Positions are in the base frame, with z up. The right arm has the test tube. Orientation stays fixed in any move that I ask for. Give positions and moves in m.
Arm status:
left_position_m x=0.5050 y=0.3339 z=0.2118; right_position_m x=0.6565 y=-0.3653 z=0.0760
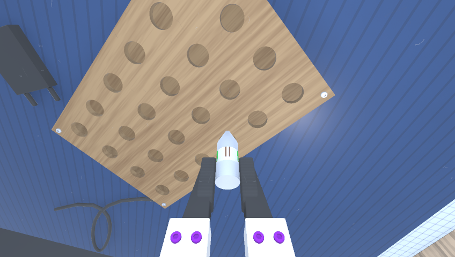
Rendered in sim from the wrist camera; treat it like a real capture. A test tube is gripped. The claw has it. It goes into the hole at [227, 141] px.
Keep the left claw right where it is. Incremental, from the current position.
x=0.0000 y=0.0000 z=0.0000

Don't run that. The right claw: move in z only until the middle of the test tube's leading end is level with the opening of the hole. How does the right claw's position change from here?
x=0.0000 y=0.0000 z=-0.0116
